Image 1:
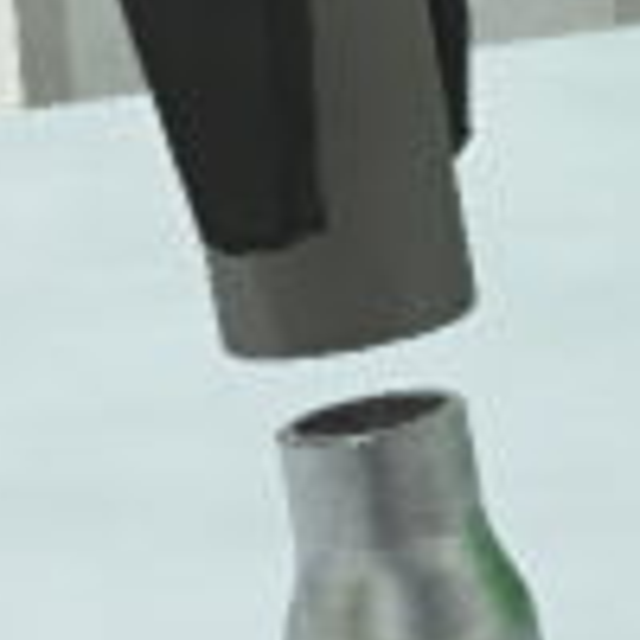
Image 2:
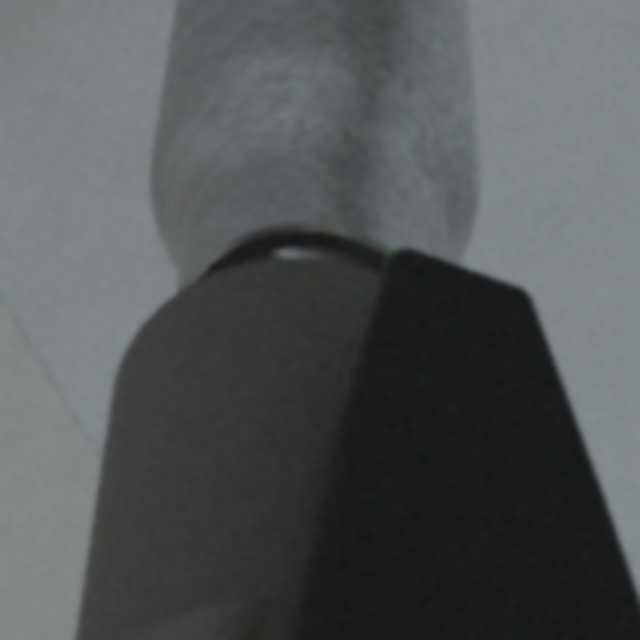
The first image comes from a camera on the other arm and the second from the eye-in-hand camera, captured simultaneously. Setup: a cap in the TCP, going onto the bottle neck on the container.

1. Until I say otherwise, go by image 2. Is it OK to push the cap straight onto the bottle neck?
Yes. It's lined up and straight, so guide it straight on.
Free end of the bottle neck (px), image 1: [370, 414]
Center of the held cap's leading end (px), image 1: [351, 326]
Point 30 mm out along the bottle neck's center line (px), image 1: [302, 49]
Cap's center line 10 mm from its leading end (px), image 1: [329, 205]
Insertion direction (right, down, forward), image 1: [0.16, 0.98, 0.13]
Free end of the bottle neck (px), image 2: [306, 344]
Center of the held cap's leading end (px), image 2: [300, 420]
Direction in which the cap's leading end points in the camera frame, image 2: [0.11, -0.41, 0.91]
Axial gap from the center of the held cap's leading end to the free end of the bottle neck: 7.4 mm
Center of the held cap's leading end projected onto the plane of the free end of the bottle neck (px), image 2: [303, 347]
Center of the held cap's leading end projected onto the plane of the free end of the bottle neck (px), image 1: [367, 415]
